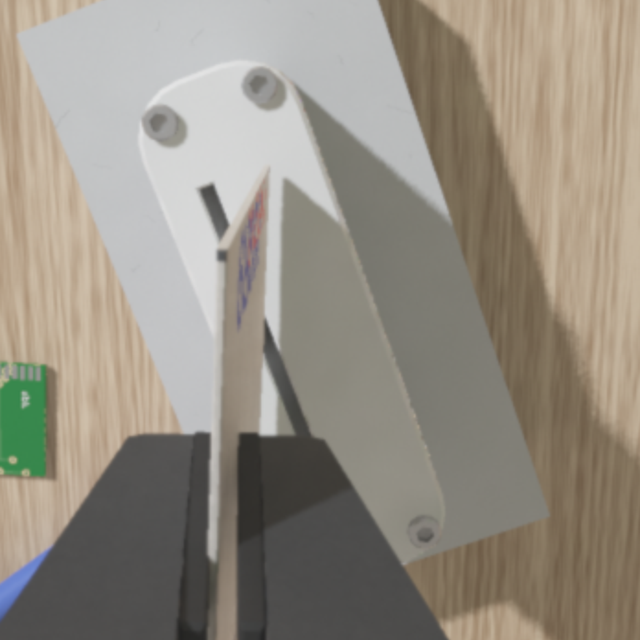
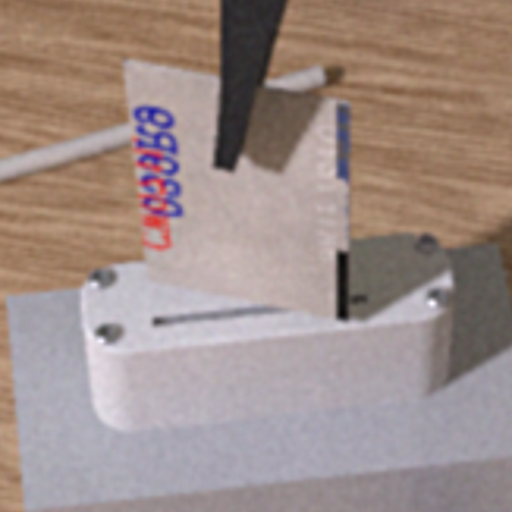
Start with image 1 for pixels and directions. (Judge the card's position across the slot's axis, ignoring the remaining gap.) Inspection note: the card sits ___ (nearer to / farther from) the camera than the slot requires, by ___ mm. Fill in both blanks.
Nearer to, 3 mm
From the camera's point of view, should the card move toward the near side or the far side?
Toward the far side.
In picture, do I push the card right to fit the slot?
Yes
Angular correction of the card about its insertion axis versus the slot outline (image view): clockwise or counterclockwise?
counterclockwise
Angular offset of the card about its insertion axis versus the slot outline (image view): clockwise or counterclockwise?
clockwise
